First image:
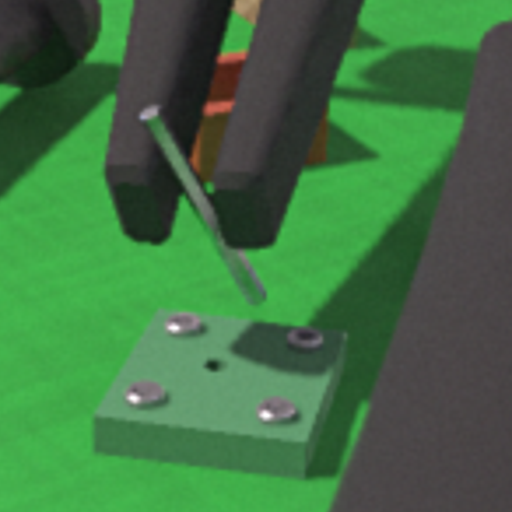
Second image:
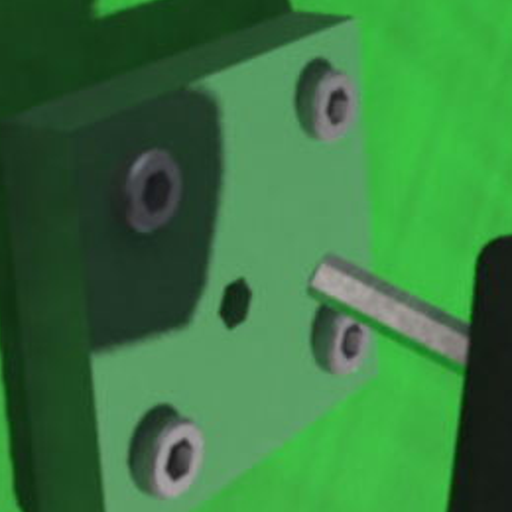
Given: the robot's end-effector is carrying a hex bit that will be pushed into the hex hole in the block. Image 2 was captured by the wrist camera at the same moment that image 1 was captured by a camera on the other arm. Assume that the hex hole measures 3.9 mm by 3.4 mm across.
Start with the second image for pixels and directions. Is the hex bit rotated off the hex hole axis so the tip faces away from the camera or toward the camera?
Toward
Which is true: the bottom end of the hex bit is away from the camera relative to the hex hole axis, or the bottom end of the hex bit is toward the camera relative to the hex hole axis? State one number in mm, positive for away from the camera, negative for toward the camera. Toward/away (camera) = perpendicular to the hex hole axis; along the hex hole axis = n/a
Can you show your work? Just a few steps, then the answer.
The second image: tip at (316, 272), hex hole at (235, 303)
The first image: tip at (258, 300), hex hole at (215, 365)
Let g be the gap along the axis, d the offset away from the second image's camera, and s the offset downward in the second image
s ≈ -3.1 mm
In the second image it looks 4.7 mm out along the axis: 0.8 g + 0.59 d + 0.01 s = 4.7
In the first image it looks 9.5 mm out along the axis: 0.86 g - 0.39 d + 0.34 s = 9.5
Solving: g = 9.9 mm, d = -5.3 mm
=> -5.3
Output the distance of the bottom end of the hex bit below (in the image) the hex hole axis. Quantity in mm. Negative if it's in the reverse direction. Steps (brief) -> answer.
Tip at (316, 272), hex hole at (235, 303)
Gap along the axis ≈ 9.8 mm
Pushed straight in, it lands at (200, 250)
Its miss has a component of 45.0 px up in the image
Scale that way ≈ 14.65 px/mm
Offset = 45.0 / 14.65 = 3.1 mm
=> -3.1
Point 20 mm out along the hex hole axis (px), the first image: (220, 243)
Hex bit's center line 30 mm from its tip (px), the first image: (166, 143)
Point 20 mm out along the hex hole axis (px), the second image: (478, 353)
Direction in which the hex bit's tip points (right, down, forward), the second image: [-0.89, -0.43, 0.14]
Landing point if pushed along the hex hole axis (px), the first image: (255, 358)
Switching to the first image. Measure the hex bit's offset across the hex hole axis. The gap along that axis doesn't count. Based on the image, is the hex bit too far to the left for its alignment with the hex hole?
No
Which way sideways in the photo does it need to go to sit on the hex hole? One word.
left
